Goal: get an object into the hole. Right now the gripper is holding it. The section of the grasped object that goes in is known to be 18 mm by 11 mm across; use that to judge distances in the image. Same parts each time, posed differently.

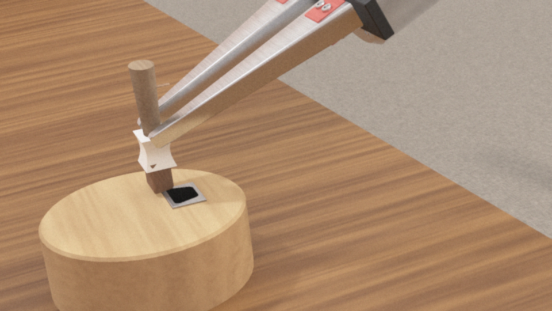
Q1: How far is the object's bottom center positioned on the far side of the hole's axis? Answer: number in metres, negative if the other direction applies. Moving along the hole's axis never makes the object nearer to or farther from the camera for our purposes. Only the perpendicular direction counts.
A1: 0.014
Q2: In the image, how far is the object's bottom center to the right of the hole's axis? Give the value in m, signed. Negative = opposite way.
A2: -0.010
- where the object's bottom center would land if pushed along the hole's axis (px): (161,186)
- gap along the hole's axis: 0.000 m

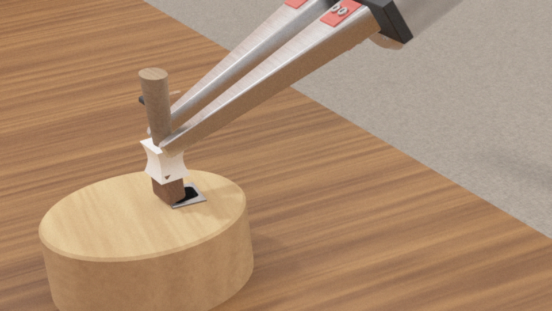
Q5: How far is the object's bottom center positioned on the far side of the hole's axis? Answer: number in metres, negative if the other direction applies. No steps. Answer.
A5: -0.003
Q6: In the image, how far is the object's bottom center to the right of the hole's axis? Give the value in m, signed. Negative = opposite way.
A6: -0.006
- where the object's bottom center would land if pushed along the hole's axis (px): (170,198)
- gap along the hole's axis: 0.001 m

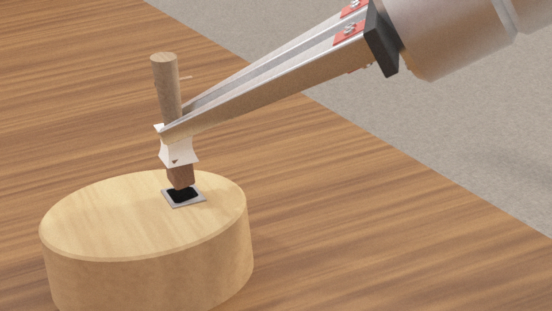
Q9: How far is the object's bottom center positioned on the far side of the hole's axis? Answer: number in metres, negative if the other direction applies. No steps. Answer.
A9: -0.001
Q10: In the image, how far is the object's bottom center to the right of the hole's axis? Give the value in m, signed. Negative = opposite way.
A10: 0.000
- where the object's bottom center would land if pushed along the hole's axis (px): (183,194)
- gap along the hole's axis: 0.007 m

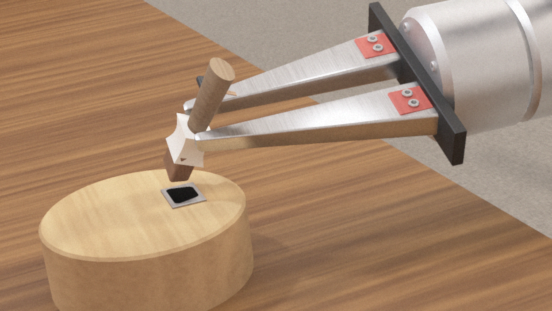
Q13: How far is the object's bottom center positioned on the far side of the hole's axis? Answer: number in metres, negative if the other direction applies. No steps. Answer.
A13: 0.010
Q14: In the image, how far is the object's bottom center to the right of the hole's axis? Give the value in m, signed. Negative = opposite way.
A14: -0.002
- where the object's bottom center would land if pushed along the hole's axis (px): (178,186)
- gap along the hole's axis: 0.008 m

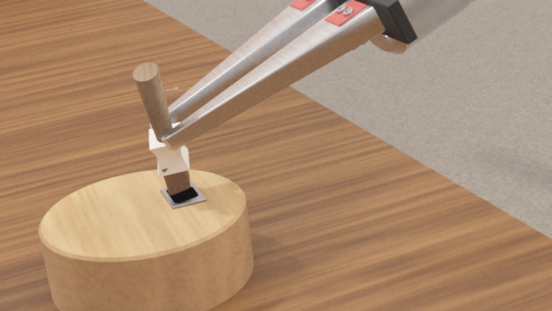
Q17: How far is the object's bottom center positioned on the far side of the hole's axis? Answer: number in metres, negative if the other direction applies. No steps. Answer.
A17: 0.004
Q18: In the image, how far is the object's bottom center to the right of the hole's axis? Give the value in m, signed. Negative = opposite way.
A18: -0.001
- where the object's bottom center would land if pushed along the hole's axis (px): (180,190)
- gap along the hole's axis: 0.004 m

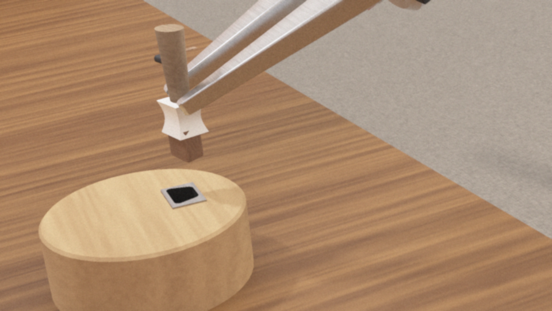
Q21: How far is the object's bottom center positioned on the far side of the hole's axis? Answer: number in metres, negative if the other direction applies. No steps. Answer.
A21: 0.001
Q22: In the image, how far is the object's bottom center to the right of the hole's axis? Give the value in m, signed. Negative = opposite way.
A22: 0.005
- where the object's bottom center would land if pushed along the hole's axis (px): (193,191)
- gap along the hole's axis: 0.019 m

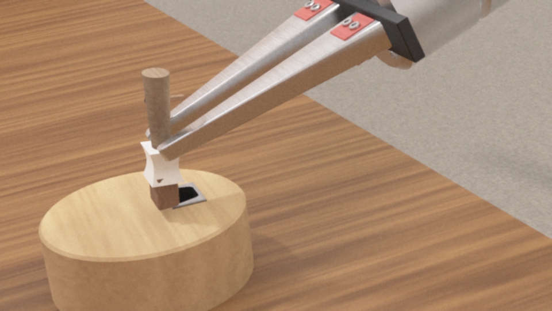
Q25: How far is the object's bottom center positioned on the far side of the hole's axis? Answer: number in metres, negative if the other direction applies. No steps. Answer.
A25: -0.015
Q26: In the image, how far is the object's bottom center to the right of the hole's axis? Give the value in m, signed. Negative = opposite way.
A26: -0.009
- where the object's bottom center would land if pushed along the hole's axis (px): (166,209)
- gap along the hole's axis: 0.004 m

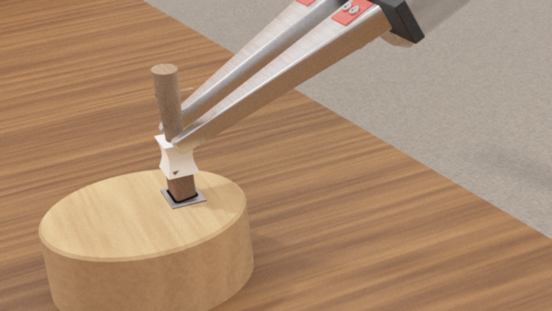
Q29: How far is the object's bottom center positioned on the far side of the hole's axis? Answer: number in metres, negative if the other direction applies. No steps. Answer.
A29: 0.000
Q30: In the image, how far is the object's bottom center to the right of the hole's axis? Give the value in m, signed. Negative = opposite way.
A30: 0.000
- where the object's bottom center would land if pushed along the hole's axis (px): (183,193)
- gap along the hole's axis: 0.001 m
